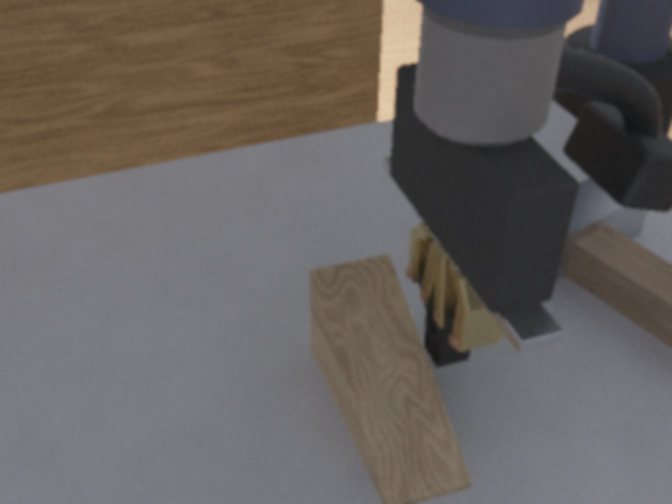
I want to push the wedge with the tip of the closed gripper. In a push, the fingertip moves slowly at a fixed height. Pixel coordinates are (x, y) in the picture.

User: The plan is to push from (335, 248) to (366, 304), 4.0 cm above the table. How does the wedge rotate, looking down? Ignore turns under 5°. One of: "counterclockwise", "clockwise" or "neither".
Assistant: neither
